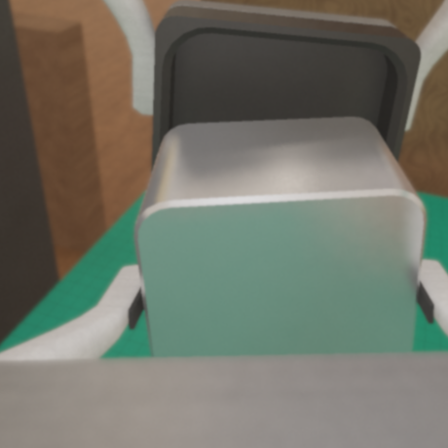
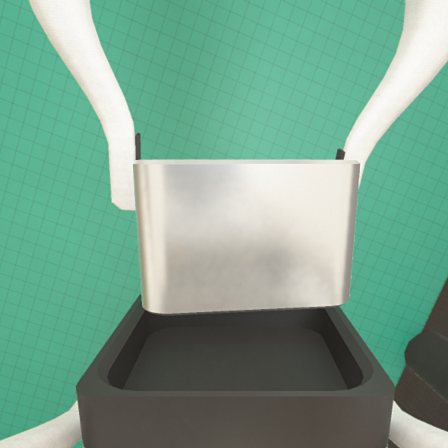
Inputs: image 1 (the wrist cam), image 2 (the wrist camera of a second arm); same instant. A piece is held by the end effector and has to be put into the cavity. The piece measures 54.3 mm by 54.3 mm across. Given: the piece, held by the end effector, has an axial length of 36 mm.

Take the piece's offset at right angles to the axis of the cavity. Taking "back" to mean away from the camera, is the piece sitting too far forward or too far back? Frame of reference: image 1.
too far back
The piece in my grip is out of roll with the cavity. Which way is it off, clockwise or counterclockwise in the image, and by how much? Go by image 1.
Counterclockwise, by 7.4°.
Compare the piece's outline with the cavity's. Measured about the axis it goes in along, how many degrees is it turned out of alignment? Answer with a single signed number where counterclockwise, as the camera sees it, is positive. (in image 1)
+7.4 degrees
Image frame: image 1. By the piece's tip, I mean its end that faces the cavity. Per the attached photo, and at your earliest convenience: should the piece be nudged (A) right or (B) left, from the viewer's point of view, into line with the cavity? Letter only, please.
A
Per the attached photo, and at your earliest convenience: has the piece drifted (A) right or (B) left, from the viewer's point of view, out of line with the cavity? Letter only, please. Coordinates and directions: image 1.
B
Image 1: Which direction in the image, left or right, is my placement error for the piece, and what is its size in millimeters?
Left, 4.0 mm
